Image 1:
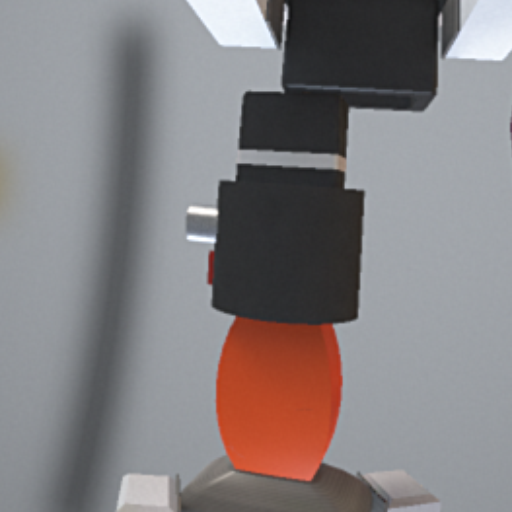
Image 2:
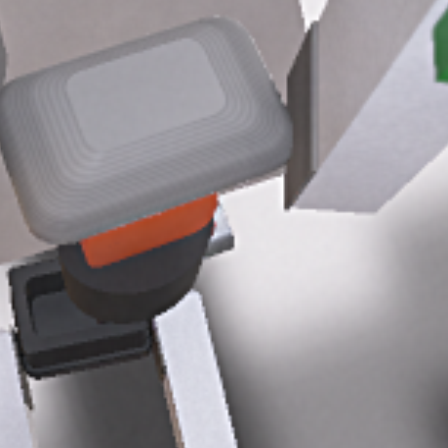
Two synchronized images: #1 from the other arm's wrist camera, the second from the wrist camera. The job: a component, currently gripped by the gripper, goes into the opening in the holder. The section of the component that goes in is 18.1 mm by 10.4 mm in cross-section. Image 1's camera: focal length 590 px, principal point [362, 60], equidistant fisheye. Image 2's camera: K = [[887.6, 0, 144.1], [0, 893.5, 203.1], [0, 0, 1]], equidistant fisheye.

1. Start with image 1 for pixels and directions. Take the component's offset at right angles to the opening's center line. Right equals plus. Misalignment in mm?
-11 mm
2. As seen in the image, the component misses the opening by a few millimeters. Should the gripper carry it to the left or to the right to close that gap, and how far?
To the right, 11 mm
